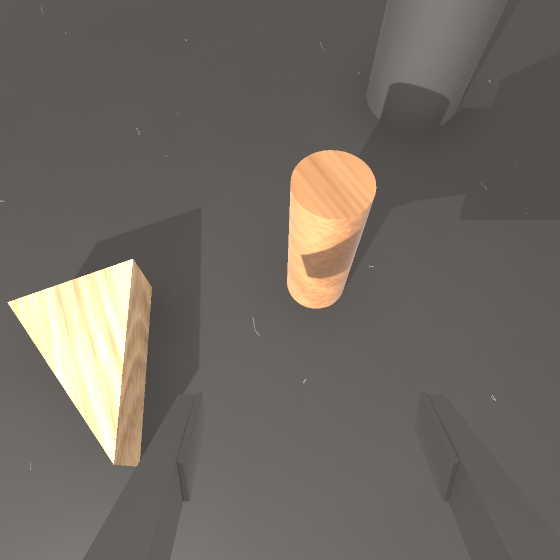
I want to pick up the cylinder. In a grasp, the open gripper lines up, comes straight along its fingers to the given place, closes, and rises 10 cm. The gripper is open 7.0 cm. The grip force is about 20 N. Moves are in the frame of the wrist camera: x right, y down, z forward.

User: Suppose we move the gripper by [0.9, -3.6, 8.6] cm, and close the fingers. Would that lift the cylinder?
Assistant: No

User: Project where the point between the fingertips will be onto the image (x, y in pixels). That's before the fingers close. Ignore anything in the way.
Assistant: [315, 292]

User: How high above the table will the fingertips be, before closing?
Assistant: 3.6 cm
